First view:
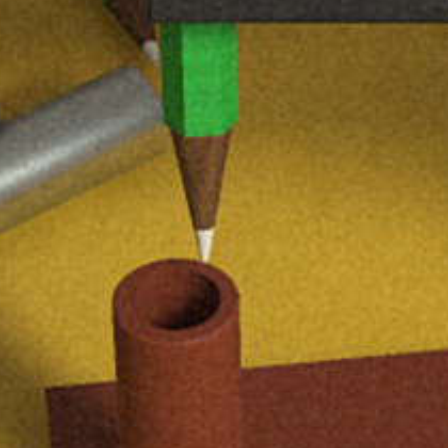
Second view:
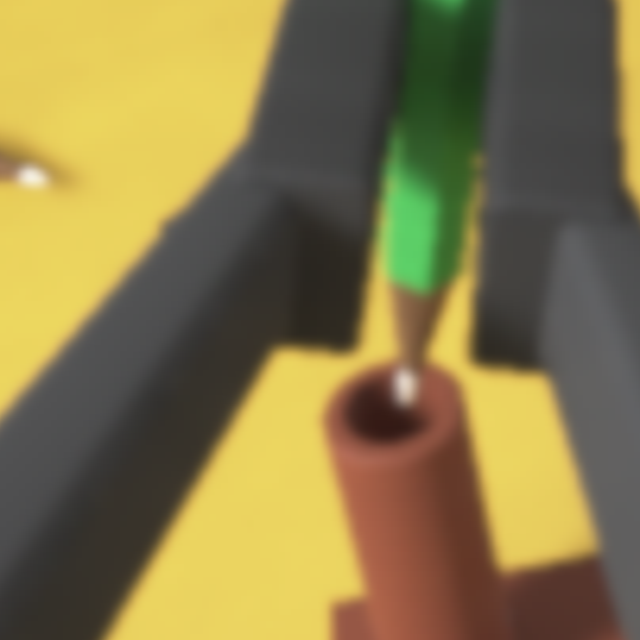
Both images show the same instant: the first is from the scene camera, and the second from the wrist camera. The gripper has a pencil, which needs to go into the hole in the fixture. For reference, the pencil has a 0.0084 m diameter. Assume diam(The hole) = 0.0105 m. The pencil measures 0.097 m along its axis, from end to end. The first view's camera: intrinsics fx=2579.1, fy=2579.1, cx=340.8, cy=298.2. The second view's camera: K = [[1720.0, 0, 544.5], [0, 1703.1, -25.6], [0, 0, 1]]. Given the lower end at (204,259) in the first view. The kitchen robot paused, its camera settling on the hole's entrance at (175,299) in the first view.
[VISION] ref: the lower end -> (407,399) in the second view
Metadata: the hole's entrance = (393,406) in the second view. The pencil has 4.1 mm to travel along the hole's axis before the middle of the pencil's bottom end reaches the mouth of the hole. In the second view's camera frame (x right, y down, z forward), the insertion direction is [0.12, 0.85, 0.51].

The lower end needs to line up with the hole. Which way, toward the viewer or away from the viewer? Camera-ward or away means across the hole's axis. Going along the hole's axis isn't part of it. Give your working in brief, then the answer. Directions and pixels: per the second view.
The second view: lower end at (407,399), hole at (393,406)
The first view: lower end at (204,259), hole at (175,299)
Let g be the gap along the axis, d the offset away from the second view's camera, and s the offset to the right in the second view
s ≈ 1.5 mm
In the second view it looks 0.3 mm out along the axis: 0.72 g + 0.69 d = 0.3
In the first view it looks 3.5 mm across the axis (right is positive): -0.98 d - 0.18 s = 3.5
Solving: g = 4.1 mm, d = -3.8 mm
Answer: Away
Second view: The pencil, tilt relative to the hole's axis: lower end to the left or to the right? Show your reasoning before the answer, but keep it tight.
Lower end at (407,399)
30 mm back along its center line: (435,155)
If it were straight, that would be at (353,157)
The difference has a component of 79.9 px to the right
At about 11.28 px/mm, that's 79.9 / 11.28 = 7.1 mm
Its rear end leans asin(7.1 / 30) = 14° that way, so its lower end points to the left
Answer: Left
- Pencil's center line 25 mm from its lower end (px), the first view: (198,60)
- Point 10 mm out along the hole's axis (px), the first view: (173,234)
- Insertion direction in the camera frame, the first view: [-0.02, 0.73, 0.68]
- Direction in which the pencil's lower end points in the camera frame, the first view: [0.00, 0.87, 0.49]
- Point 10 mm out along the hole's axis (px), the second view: (376,333)
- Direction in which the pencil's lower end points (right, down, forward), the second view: [-0.12, 0.86, 0.50]
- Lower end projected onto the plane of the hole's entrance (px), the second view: (413,429)
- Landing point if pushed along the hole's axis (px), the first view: (205,285)
